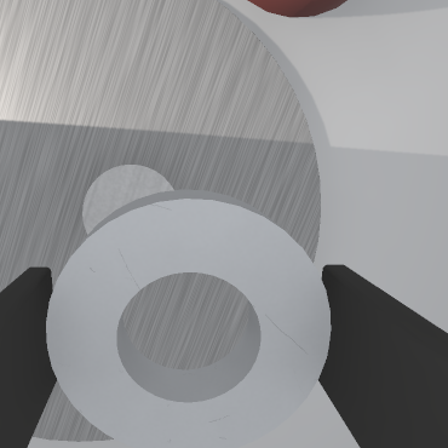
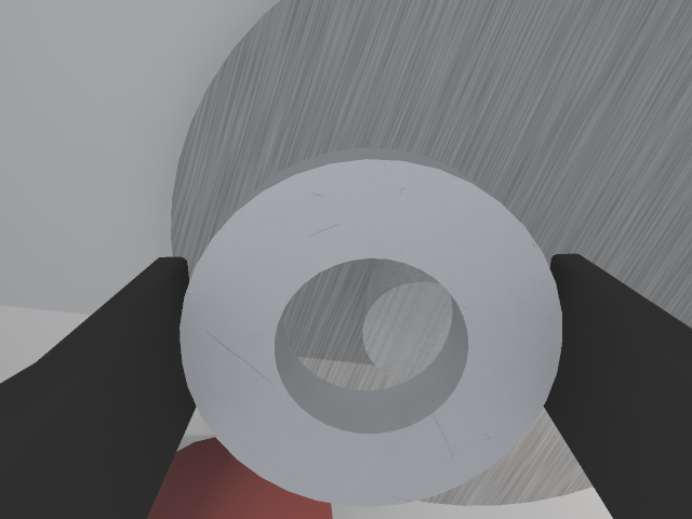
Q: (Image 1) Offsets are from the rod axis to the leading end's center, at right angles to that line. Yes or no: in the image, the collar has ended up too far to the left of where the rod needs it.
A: No
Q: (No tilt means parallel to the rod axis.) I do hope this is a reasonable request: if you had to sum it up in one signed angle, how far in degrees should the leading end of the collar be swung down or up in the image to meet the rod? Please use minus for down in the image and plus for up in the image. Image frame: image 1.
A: -5.5°
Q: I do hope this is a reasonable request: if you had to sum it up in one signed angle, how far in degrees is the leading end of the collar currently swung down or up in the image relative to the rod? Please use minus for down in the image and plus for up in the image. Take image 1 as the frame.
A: +5.5°
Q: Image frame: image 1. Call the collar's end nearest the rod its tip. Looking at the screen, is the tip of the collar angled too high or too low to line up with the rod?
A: Too high
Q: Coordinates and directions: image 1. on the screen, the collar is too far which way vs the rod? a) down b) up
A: a
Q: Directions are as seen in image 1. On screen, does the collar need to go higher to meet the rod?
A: Yes
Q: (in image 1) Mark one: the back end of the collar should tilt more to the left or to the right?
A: right
